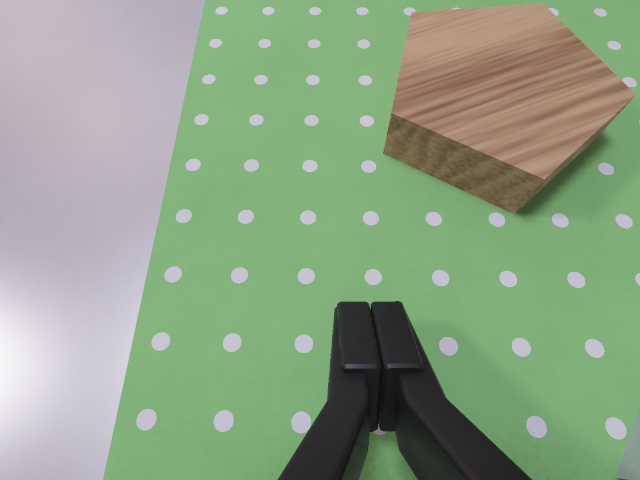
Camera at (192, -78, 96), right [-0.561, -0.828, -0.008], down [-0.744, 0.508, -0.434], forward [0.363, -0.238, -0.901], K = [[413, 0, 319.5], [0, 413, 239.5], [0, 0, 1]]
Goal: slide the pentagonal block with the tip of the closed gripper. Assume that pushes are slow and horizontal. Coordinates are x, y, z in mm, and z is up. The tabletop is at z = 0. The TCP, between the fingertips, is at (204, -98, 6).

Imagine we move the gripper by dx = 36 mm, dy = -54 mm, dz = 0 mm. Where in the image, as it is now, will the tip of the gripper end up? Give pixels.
(443, 117)

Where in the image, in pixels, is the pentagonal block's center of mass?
(492, 97)

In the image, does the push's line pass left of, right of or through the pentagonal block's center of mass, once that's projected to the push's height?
Left of it

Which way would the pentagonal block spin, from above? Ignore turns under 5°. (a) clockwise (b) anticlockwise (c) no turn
a
